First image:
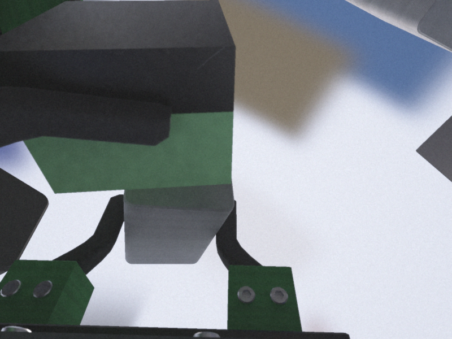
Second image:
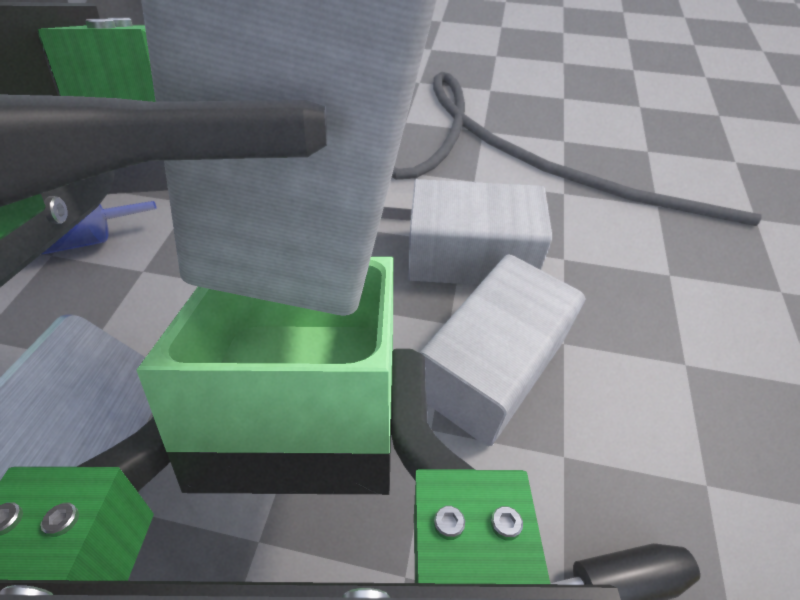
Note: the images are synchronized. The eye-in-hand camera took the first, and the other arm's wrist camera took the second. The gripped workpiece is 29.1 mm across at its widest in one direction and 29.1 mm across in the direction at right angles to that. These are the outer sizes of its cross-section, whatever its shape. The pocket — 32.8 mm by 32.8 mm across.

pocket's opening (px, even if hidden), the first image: (154, 139)
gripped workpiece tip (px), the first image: (182, 162)
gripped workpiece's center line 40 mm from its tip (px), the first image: (167, 221)
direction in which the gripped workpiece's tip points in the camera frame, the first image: [0.28, -0.57, -0.77]
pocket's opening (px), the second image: (287, 301)
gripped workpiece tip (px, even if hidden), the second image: (287, 245)
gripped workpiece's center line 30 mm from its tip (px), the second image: (301, 82)
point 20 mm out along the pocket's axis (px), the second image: (272, 194)
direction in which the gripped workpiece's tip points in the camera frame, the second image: [-0.23, 0.67, 0.71]
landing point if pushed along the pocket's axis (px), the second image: (292, 283)
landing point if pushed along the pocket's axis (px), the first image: (179, 139)
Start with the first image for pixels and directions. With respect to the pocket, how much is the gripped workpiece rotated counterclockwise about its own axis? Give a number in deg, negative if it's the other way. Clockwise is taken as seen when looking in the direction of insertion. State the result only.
-2
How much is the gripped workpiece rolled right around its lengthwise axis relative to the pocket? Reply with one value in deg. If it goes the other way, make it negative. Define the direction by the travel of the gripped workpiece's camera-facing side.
2
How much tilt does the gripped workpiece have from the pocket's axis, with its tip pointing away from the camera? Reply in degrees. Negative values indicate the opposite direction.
-16
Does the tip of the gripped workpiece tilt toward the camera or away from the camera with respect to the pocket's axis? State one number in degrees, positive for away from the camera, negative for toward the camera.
-16
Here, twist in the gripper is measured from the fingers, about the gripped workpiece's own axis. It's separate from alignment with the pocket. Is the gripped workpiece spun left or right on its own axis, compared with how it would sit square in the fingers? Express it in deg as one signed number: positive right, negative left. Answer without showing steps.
6
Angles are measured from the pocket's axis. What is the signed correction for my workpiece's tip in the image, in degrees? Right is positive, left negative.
-12°
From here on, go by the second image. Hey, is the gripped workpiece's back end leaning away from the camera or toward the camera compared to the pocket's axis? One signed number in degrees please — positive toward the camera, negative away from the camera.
18
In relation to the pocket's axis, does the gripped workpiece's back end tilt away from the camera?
no
